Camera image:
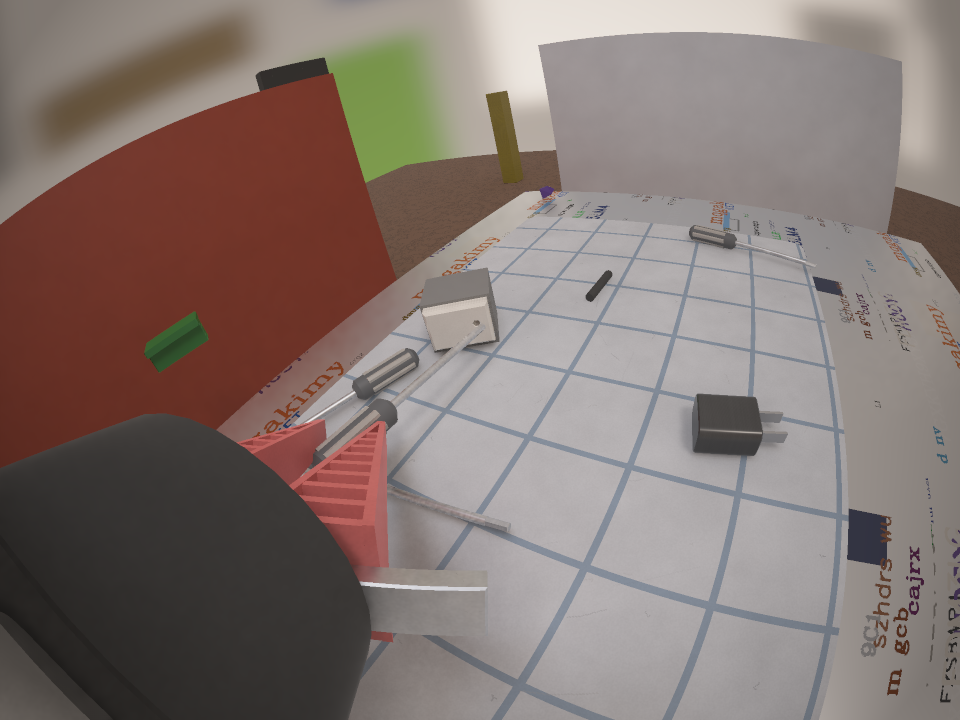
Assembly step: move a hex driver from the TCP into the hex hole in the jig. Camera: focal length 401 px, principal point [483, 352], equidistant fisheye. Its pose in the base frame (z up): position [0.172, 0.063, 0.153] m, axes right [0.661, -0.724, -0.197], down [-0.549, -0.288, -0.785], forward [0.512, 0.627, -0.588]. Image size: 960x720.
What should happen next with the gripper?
Tilt the hex driver's back end 34.4° right, pivoting on its tip. Roll it 11.3° counterclockwise, as seen from its back end. Shift the hex driver 0.39 cm left and 0.57 cm farther from the camera. Then slide it straight in.
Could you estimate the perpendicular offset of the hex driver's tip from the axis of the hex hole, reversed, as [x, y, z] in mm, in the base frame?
[-3.3, 3.6, -4.8]
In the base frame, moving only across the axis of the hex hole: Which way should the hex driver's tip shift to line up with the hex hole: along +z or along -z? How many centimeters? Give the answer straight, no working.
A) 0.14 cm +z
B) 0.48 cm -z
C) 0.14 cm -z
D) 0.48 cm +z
B
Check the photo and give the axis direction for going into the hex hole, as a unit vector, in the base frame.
[0.73, 0.68, 0.00]
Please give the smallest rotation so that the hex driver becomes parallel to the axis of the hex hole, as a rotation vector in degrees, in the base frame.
[3, -4, 34]
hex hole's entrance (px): [476, 323]
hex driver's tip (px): [483, 326]
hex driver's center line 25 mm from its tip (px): [457, 348]
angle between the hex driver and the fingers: 46.1°
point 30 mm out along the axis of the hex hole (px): [476, 352]
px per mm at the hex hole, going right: 1.6
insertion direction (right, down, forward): [-0.01, -0.60, 0.80]
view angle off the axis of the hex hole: 32.6°
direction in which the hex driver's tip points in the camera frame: [0.55, -0.52, 0.65]
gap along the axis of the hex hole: 1.18 cm
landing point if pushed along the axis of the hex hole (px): [482, 315]
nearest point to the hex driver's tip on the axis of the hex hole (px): [476, 334]
